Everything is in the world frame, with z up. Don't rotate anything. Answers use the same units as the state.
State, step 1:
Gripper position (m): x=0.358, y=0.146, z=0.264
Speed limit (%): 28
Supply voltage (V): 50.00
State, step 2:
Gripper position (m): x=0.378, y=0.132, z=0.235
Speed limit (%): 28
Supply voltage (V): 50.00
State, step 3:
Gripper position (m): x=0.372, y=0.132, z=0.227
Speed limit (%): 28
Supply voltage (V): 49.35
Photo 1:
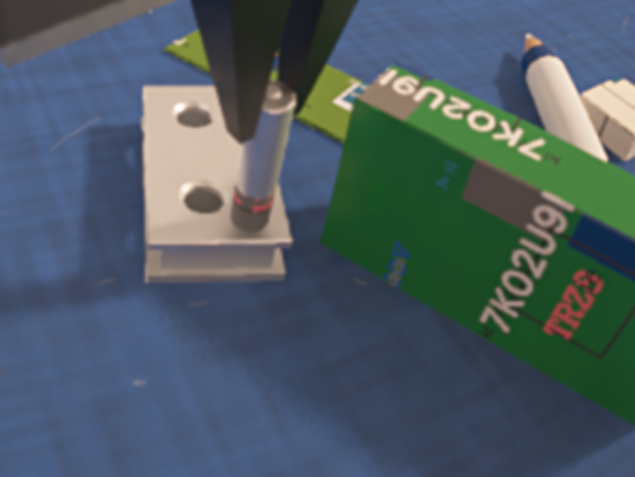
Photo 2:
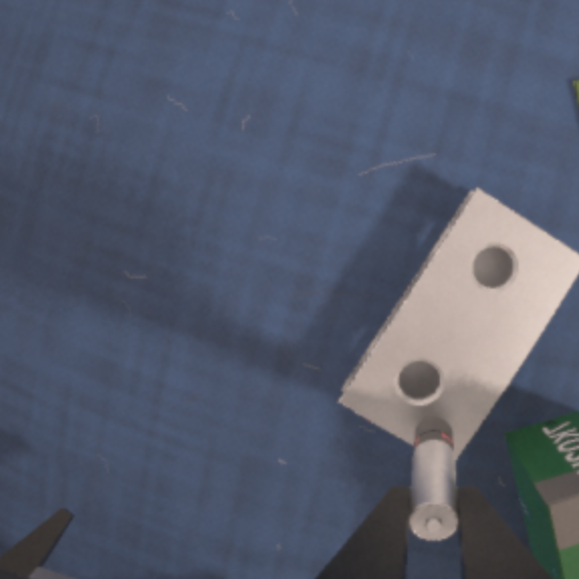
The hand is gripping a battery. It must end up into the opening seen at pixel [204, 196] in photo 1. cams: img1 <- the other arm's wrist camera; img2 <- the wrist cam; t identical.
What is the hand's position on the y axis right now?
0.132 m

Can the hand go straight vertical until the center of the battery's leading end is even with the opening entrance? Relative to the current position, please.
x=0.000, y=0.000, z=-0.002

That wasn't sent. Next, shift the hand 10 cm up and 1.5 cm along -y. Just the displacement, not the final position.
x=0.000, y=-0.015, z=0.100
